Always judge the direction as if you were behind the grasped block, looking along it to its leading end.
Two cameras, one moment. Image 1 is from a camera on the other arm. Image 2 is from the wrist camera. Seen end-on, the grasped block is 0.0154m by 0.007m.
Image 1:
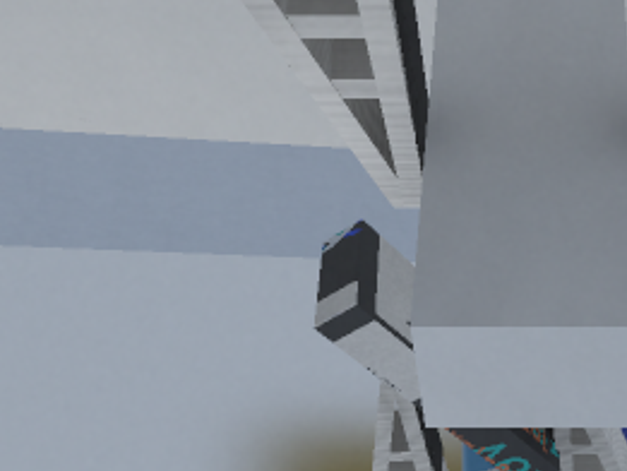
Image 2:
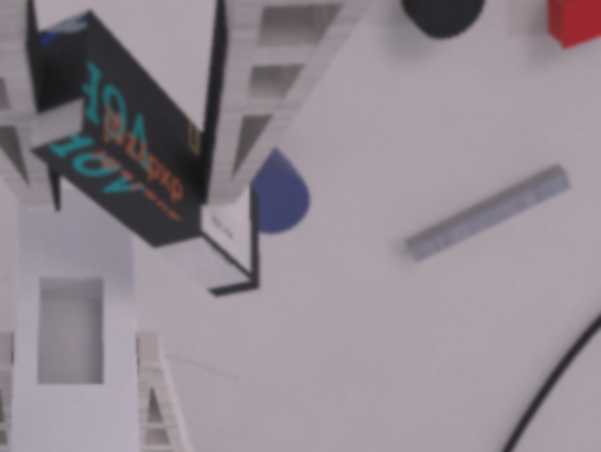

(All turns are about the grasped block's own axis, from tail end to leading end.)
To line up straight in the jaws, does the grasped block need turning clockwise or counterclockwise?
Counterclockwise
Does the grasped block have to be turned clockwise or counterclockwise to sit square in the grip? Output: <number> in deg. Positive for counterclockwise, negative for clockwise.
4
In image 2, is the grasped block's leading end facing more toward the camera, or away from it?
Away
